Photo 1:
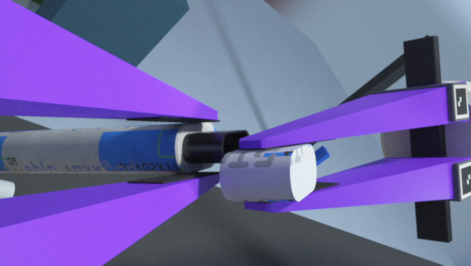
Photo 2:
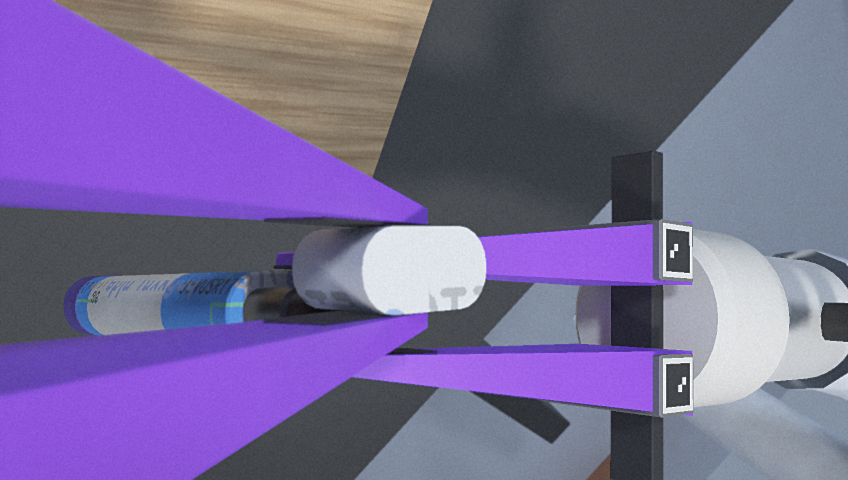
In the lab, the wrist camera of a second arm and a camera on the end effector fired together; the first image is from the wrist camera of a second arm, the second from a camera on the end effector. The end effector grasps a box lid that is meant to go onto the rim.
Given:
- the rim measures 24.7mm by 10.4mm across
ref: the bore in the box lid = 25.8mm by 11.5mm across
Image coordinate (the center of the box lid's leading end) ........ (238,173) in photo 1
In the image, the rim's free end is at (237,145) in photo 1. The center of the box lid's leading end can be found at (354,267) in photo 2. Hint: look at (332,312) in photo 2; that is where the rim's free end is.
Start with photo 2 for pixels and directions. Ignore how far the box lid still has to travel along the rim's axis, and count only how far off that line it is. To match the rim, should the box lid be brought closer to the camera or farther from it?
Closer

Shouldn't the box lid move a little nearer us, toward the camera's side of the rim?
Yes

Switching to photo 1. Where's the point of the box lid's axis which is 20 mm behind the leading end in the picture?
(296,171)

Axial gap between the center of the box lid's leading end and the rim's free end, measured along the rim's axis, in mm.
2 mm

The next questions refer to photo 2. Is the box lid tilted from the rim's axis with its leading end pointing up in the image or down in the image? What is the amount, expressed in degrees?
Up, 1.8°

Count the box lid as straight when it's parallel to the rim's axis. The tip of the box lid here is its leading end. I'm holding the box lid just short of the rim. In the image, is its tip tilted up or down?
Up

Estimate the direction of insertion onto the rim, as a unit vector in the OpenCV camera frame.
[-0.65, 0.05, 0.76]

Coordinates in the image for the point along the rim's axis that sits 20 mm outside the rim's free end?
(395,314)

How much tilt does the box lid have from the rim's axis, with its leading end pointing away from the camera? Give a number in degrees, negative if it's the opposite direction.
0.0

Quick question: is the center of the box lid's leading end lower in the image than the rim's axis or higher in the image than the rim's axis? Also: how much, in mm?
Higher, 9 mm

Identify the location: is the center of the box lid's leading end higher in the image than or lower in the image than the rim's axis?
Higher

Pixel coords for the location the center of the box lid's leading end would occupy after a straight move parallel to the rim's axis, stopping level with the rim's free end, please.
(348,267)

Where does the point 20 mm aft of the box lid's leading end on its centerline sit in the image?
(419,268)

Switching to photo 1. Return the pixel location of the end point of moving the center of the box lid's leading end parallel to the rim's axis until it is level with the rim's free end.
(233,173)

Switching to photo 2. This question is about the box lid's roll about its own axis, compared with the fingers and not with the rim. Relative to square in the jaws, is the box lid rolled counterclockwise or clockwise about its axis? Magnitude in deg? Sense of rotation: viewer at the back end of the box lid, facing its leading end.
Counterclockwise, 1.4°

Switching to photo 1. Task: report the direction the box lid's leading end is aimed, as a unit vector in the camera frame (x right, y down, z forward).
[-0.91, 0.06, 0.42]

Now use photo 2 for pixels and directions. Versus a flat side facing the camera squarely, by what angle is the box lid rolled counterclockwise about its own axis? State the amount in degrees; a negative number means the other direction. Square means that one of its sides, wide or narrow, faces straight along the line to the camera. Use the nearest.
2.7
